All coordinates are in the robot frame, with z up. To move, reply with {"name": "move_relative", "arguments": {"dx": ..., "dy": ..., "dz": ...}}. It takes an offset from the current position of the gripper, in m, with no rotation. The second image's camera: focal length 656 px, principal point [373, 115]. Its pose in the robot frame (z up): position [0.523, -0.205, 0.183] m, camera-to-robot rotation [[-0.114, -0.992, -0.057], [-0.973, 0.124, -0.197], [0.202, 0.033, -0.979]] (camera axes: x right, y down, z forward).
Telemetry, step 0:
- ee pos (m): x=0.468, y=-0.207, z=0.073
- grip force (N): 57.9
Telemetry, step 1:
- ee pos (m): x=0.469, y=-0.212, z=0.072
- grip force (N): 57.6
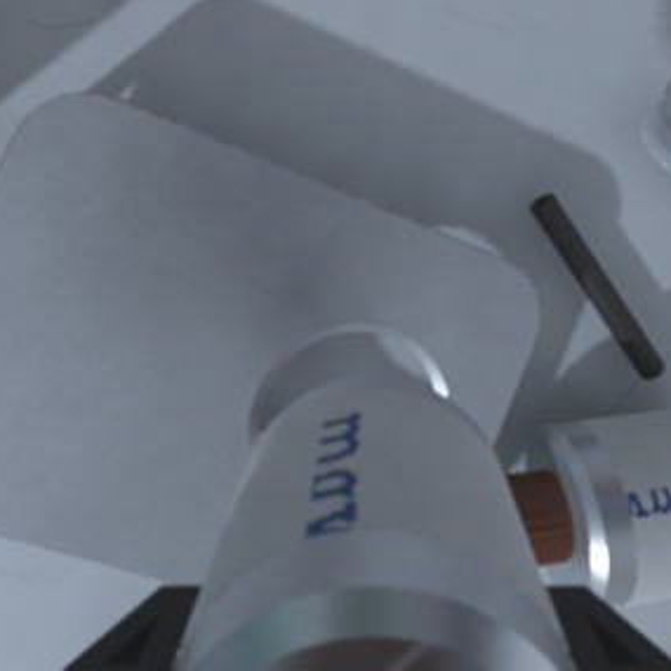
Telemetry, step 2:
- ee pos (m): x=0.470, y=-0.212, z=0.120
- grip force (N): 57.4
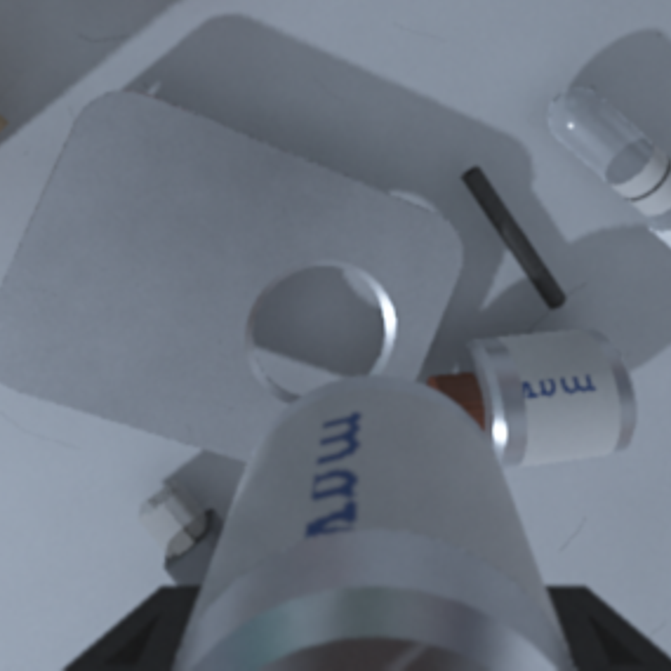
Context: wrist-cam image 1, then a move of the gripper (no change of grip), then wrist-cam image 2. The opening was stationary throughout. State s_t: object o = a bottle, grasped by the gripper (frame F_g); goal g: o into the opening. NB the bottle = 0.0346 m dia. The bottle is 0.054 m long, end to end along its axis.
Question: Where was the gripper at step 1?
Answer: x=0.469, y=-0.212, z=0.072
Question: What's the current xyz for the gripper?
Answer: x=0.470, y=-0.212, z=0.120
